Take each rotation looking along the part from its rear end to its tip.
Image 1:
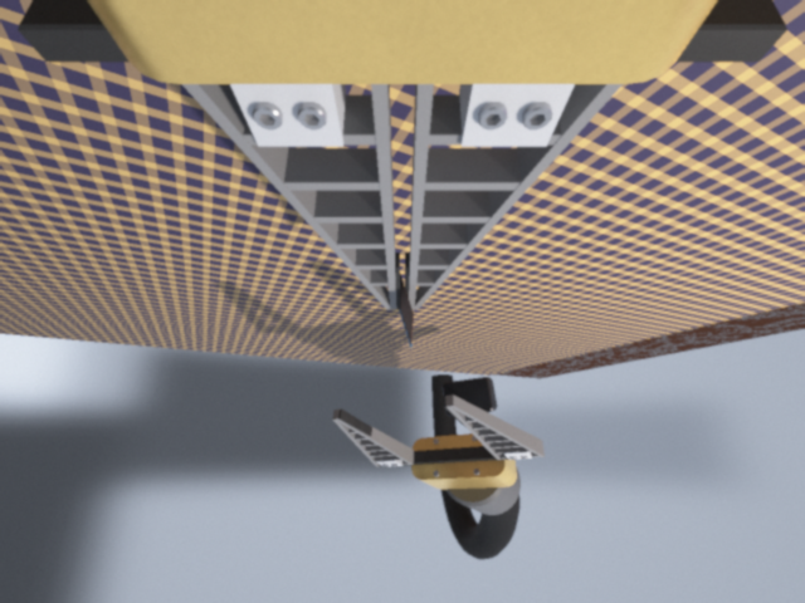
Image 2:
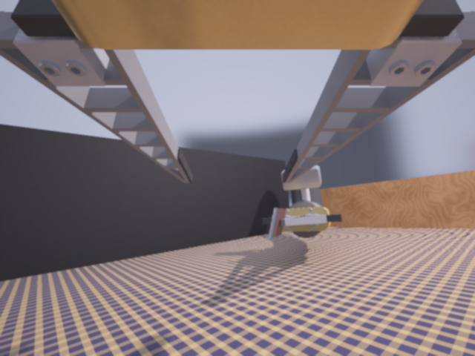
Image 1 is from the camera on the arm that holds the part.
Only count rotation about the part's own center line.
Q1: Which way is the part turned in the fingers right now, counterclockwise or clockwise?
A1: counterclockwise

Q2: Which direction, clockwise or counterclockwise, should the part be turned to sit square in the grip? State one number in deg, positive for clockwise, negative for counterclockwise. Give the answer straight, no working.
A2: 16

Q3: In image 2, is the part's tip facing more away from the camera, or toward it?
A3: toward
